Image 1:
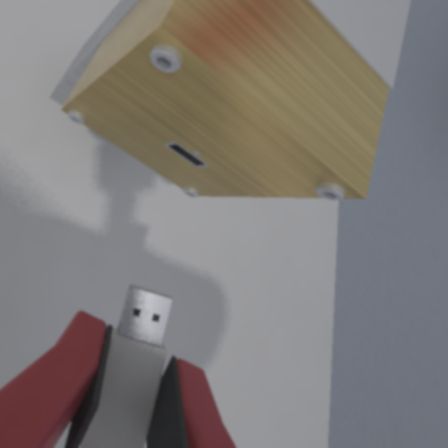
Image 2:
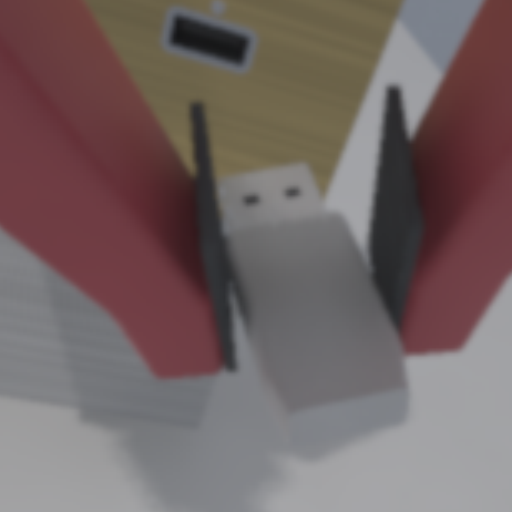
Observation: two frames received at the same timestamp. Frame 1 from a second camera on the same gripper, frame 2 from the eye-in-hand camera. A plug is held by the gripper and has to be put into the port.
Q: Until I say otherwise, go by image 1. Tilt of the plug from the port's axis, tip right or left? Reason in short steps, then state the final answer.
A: Tip at (151, 290)
30 mm back along its center line: (118, 415)
If it were straight, that would be at (100, 414)
The difference has a component of 18.2 px right
At about 4.19 px/mm, that's 18.2 / 4.19 = 4.3 mm
Its tail end leans asin(4.3 / 30) = 8° that way, so its tip points left
Answer: left
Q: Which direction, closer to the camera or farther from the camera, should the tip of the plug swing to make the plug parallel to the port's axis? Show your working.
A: If it were straight, the plug would be seen about 90° from end-on
It's seen about 97° from end-on
Its tail end leans 97 - 90 = 7° farther from the camera, so its tip points closer to the camera
Answer: farther
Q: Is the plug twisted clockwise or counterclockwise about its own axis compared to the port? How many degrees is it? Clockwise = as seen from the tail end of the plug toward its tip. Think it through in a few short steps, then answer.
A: Across its tip, its midline runs from (130, 284) to (171, 297)
Matched to the port, that would run from (132, 286) to (168, 295)
So it's rolled about 21° counterclockwise
Answer: counterclockwise, 21°
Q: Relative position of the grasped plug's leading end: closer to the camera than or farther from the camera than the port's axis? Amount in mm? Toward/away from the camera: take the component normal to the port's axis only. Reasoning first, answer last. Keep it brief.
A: Image 1: tip at (151, 290), port at (186, 155)
Image 2: tip at (263, 183), port at (209, 40)
Let g be the gap along the axis, d the offset away from image 1's camera, and s the offset to the right in image 1
s ≈ 5.9 mm
In image 1 it looks 38.0 mm out along the axis: 0.93 g + 0.37 d - 0.01 s = 38.0
In image 2 it looks 16.7 mm out along the axis: 0.4 g + 0.89 d - 0.23 s = 16.7
Solving: g = 40.0 mm, d = 2.3 mm
Answer: farther, 2.3 mm
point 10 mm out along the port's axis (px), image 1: (174, 183)
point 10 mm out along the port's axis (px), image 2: (210, 70)
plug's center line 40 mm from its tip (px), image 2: (347, 411)
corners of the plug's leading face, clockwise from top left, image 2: (216, 177), (306, 161), (307, 190), (220, 206)
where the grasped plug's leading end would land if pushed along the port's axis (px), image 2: (249, 47)
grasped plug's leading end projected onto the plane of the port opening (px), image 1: (203, 165)
